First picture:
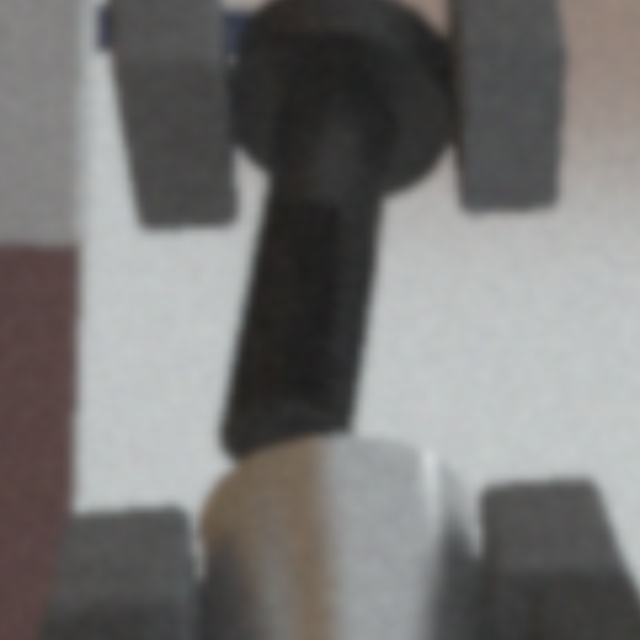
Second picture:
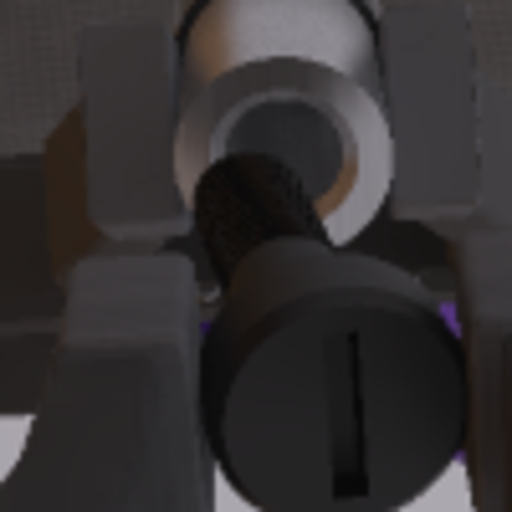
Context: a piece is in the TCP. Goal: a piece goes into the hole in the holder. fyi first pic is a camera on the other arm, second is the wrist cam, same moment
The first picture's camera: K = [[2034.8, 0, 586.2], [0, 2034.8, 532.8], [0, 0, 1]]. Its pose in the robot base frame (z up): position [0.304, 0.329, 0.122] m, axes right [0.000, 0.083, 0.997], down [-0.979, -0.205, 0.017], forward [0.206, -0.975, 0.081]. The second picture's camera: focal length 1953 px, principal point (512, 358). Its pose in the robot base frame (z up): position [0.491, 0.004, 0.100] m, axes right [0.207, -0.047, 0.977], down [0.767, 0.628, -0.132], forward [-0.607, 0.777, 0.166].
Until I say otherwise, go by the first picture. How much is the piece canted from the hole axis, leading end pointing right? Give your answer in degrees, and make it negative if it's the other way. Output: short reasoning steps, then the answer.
Leading end at (283, 448)
50 mm back along its center line: (346, 66)
If it were straight, that would be at (262, 61)
The difference has a component of 84.1 px right
At about 9.91 px/mm, that's 84.1 / 9.91 = 8.5 mm
Its back end leans asin(8.5 / 50) = 10° that way, so its leading end points left
Answer: -10
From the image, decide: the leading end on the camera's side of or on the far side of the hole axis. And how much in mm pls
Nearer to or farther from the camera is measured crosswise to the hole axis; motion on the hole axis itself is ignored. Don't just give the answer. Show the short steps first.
The first picture: leading end at (283, 448), hole at (336, 520)
The second picture: leading end at (246, 200), hole at (284, 160)
Let g be the gap along the axis, d the offset away from the first picture's camera, and s the offset to the right in the first picture
s ≈ -4.2 mm
In the first picture it looks 6.7 mm out along the axis: 0.81 g - 0.59 d - 0.01 s = 6.7
In the second picture it looks 4.1 mm out along the axis: 0.37 g - 0.93 d - 0.06 s = 4.1
Solving: g = 7.3 mm, d = -1.2 mm
Answer: 1.2 mm to the camera's side
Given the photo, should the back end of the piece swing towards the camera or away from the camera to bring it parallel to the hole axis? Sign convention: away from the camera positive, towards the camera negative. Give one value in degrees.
0
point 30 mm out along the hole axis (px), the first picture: (318, 265)
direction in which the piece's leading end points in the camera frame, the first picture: [-0.04, 0.80, -0.59]
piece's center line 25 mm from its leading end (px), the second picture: (289, 295)
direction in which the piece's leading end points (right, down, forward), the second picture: [-0.28, -0.43, 0.86]
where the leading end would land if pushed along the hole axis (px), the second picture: (246, 173)
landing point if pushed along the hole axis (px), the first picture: (287, 515)
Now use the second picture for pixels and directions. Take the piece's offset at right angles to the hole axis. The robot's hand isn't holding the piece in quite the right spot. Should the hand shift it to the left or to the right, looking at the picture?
It should shift it to the right.
